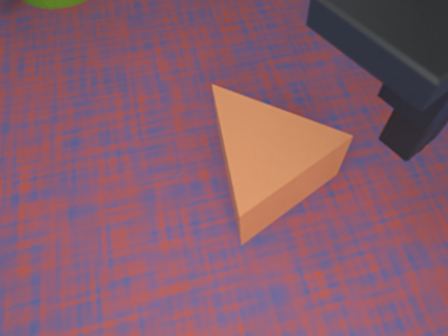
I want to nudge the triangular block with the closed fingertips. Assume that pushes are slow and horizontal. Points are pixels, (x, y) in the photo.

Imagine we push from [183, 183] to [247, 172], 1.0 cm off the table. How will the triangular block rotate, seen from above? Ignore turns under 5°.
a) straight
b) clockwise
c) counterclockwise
a
